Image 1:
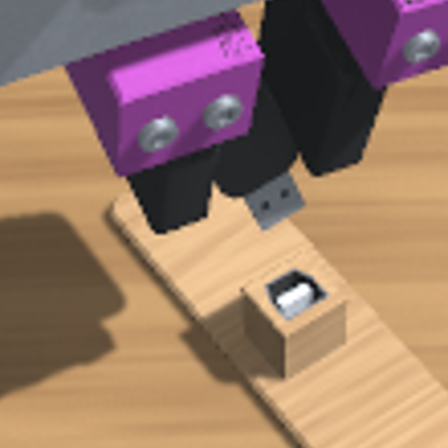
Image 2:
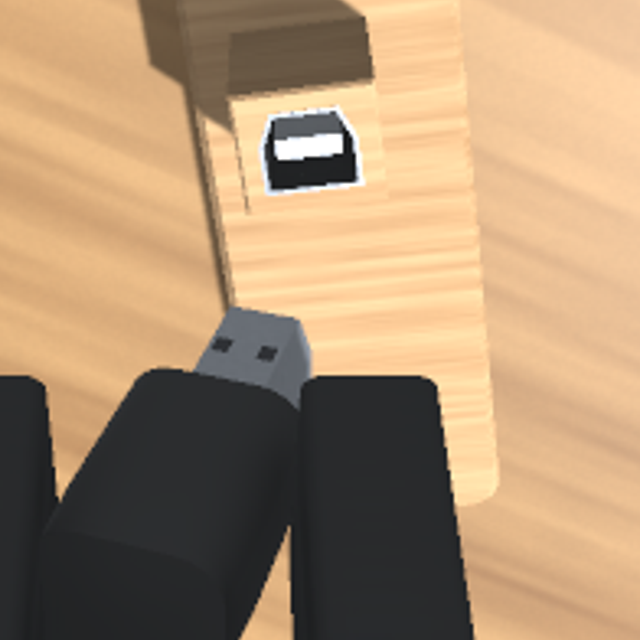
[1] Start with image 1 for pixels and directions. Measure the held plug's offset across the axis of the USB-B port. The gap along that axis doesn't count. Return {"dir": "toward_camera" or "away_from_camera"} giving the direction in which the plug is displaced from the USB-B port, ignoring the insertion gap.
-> {"dir": "toward_camera"}

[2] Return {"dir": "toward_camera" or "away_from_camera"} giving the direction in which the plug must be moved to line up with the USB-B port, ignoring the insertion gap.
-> {"dir": "away_from_camera"}

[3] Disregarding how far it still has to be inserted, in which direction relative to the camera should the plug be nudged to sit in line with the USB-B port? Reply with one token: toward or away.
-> away

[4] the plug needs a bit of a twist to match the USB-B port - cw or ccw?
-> ccw

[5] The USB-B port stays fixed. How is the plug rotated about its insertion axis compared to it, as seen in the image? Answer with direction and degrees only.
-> clockwise 9 degrees

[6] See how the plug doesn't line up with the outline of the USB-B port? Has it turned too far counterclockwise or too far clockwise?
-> clockwise

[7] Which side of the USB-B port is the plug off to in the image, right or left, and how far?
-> Left, 3 mm

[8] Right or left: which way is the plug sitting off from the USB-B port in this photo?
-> left

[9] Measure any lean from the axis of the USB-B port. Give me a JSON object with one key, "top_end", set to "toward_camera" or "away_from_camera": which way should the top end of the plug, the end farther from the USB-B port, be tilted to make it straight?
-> {"top_end": "away_from_camera"}

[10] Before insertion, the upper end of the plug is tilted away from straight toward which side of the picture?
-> Left

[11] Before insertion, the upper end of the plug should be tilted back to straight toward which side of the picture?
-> Right

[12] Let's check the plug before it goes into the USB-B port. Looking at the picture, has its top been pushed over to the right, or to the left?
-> Left
